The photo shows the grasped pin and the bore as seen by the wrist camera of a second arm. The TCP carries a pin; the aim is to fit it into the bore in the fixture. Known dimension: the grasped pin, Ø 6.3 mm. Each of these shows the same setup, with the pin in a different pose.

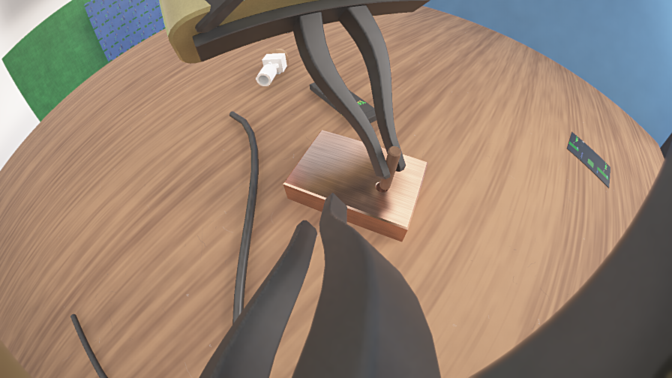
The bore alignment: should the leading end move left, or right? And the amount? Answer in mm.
Left, 1.4 mm

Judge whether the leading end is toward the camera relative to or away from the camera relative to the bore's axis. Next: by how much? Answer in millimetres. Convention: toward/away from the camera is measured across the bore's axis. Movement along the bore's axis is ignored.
Toward, 1.1 mm

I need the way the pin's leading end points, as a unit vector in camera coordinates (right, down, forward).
[0.01, 0.51, 0.86]

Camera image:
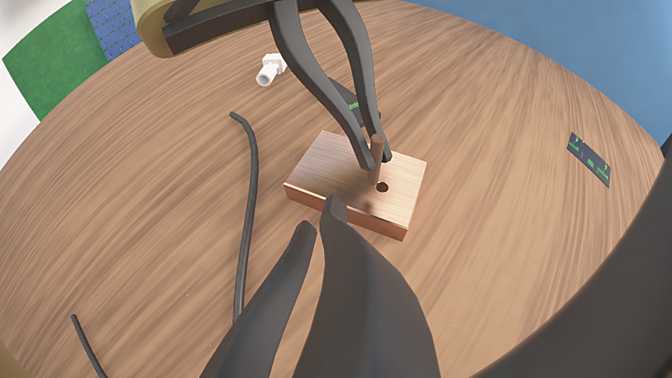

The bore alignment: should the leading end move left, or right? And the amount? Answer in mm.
Right, 6.0 mm

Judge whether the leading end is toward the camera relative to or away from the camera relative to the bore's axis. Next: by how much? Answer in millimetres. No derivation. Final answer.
Toward, 6.7 mm

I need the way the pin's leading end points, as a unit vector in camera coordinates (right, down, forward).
[0.03, 0.58, 0.82]

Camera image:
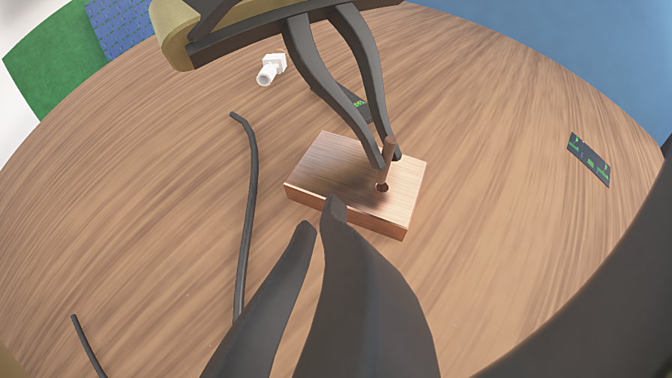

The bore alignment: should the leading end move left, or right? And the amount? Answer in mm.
Right, 2.1 mm

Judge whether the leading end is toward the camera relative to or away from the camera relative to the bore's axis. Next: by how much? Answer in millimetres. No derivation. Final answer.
Away, 1.7 mm

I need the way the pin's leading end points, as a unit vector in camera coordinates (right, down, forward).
[-0.06, 0.62, 0.78]

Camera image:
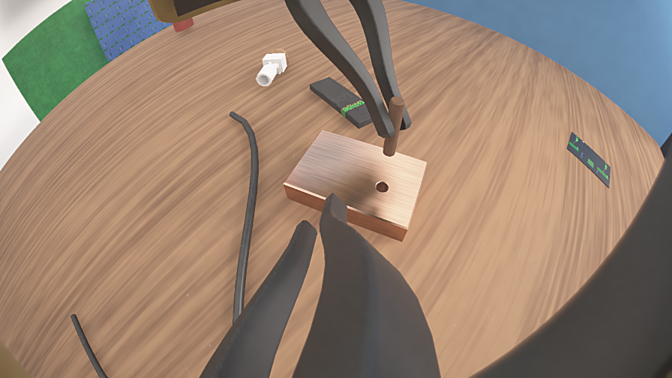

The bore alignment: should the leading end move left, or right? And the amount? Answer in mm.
0.0 mm

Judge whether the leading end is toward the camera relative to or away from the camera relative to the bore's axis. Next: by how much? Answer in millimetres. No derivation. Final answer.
0.0 mm

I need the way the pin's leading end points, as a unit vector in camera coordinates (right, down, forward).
[0.03, 0.58, 0.82]

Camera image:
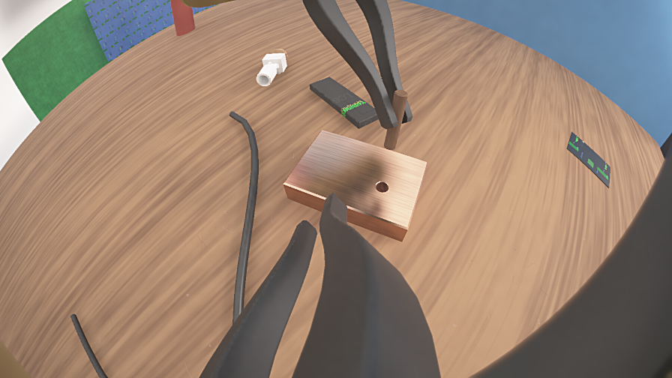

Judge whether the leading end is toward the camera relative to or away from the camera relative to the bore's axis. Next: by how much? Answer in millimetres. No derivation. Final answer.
Away, 6.0 mm

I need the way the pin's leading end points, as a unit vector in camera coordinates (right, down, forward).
[-0.04, 0.65, 0.76]

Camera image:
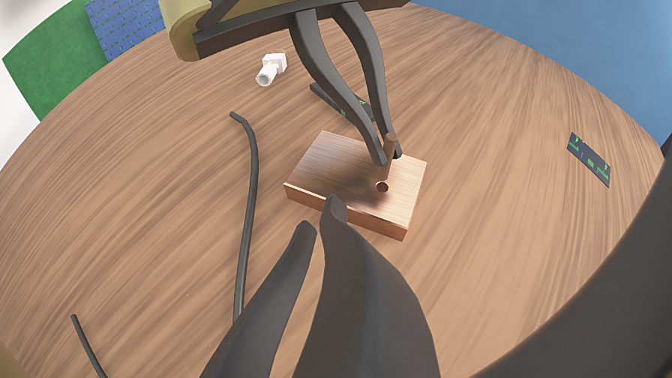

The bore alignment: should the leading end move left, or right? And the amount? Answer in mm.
Right, 1.0 mm

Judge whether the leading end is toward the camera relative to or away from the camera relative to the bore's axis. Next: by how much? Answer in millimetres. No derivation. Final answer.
Away, 4.3 mm

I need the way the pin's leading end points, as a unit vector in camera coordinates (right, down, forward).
[-0.01, 0.60, 0.80]

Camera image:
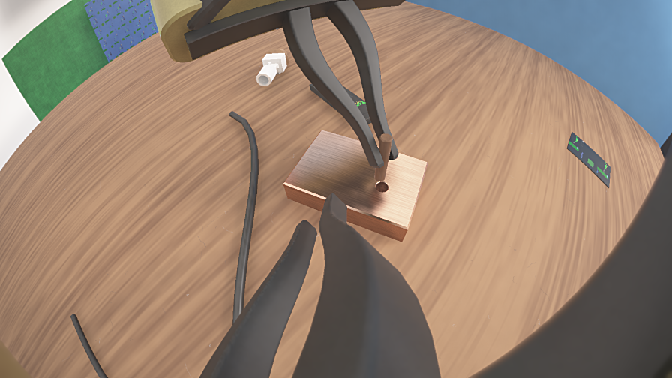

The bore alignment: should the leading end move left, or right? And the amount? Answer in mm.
Right, 2.5 mm

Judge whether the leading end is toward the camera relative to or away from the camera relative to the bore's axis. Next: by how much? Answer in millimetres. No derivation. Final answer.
Away, 2.3 mm

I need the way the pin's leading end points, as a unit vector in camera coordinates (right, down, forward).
[0.03, 0.58, 0.82]
